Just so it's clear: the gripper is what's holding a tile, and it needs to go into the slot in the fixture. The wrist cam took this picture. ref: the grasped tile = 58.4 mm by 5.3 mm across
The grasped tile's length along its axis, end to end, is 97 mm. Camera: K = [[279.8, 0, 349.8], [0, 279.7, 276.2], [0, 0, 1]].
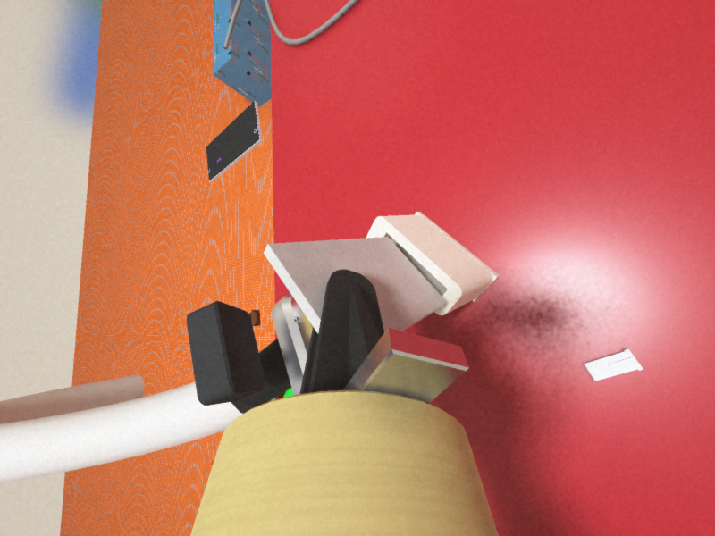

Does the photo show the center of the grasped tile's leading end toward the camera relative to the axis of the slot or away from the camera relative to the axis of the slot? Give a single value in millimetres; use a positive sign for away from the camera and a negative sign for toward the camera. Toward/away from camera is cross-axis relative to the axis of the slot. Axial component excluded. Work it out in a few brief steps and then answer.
Tip at (413, 270), slot at (411, 262)
Gap along the axis ≈ 6.6 mm
Pushed straight in, it lands at (419, 268)
Its miss has a component of 5.3 px toward the camera
Scale that way ≈ 1.25 px/mm
Offset = 5.3 / 1.25 = 4.2 mm
So: -4.2
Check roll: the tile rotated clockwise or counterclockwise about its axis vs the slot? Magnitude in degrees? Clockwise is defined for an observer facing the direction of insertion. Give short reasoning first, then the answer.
Across its tip, its midline runs from (385, 239) to (444, 304)
Matched to the slot, that would run from (382, 243) to (448, 301)
So it's rolled about 7° clockwise
So: 7° clockwise
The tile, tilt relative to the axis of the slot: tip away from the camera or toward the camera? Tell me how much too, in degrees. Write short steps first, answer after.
If it were straight, the tile would be seen about 36° from end-on
It's seen about 27° from end-on
Its back end leans 36 - 27 = 9° toward the camera, so its tip points away from the camera
So: 9° away
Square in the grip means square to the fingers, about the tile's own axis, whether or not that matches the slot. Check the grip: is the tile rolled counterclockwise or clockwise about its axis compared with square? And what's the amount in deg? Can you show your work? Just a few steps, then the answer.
Across its tip, its midline runs from (385, 239) to (444, 304)
Square in the fingers, that would run from (382, 243) to (448, 300)
So it's rolled about 7° clockwise
So: 7° clockwise
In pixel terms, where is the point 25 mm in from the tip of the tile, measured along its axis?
(394, 275)
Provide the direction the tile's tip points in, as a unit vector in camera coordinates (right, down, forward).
[0.62, -0.14, 0.77]
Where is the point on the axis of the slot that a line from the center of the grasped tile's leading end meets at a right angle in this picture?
(406, 263)
